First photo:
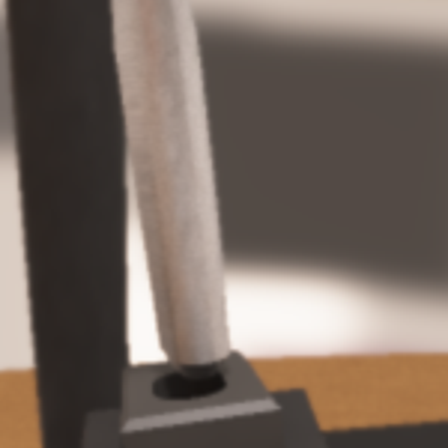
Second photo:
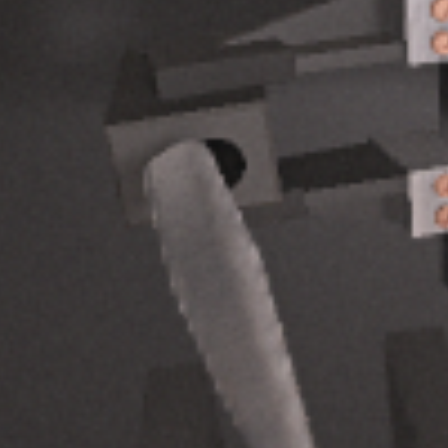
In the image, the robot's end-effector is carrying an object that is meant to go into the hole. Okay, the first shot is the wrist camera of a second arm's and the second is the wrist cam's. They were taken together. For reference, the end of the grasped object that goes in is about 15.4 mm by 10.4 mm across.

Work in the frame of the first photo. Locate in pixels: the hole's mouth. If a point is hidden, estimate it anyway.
(188, 383)
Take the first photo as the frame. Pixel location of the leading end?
(196, 368)
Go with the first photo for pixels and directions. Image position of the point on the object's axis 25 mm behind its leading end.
(179, 229)
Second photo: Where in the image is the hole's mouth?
(205, 167)
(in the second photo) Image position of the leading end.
(176, 164)
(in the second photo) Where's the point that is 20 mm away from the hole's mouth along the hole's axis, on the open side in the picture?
(205, 204)
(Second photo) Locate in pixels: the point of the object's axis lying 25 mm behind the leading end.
(192, 208)
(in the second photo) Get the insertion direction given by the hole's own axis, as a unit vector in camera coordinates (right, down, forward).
[-0.07, -0.58, 0.81]
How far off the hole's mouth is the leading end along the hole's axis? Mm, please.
0.8 mm
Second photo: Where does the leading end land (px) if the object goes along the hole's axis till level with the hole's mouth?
(176, 163)
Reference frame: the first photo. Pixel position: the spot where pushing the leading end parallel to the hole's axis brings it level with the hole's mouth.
(197, 372)
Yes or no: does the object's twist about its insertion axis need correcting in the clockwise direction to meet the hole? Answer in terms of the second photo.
Yes
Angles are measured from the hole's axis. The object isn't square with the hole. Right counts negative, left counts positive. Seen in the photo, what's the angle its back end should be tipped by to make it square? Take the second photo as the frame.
8°
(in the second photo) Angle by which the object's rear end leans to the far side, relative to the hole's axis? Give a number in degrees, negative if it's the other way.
-2
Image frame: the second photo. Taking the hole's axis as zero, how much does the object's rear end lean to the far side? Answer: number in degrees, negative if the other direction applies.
-2
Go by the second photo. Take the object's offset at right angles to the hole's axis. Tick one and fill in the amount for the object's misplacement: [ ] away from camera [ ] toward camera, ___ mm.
Toward camera, 0.8 mm
